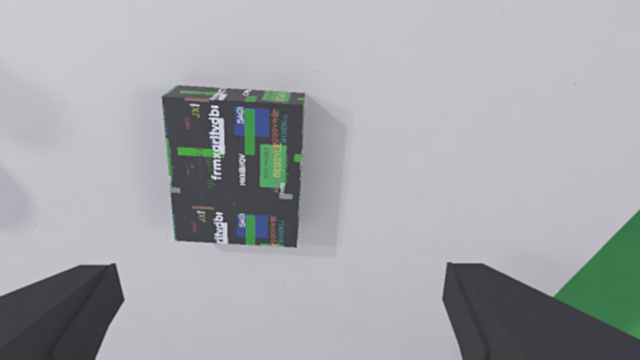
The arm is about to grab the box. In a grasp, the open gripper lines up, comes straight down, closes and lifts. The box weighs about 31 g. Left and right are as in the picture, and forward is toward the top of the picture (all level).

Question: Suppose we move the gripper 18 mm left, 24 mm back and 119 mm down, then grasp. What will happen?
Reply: A finger hits the box on the way in.
